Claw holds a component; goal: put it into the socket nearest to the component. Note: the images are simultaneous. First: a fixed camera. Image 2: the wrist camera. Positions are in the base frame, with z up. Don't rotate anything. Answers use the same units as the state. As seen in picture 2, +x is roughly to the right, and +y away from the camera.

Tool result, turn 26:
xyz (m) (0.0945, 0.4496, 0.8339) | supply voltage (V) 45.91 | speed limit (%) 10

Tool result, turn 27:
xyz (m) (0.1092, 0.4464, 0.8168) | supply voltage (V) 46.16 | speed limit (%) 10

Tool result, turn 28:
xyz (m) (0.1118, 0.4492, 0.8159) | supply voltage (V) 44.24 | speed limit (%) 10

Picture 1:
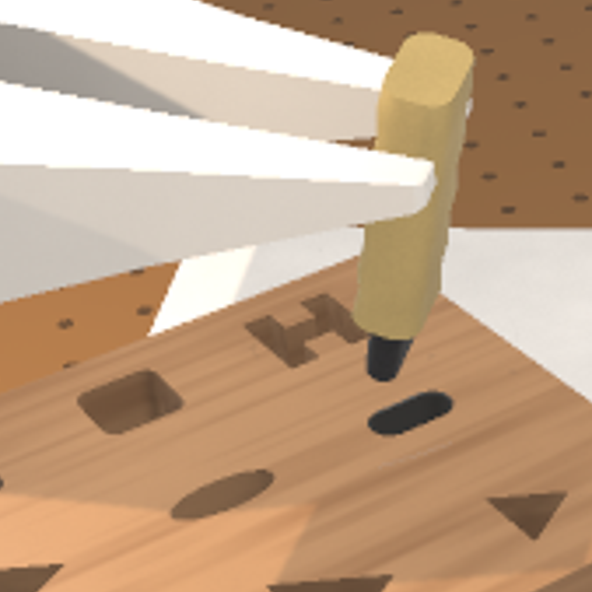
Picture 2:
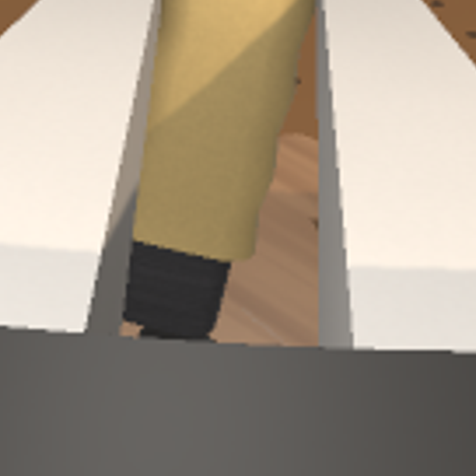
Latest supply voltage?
44.24 V

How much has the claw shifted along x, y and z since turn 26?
(0.0173, -0.0004, -0.0180)

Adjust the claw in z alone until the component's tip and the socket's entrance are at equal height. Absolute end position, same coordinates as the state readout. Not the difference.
(0.1118, 0.4492, 0.8072)
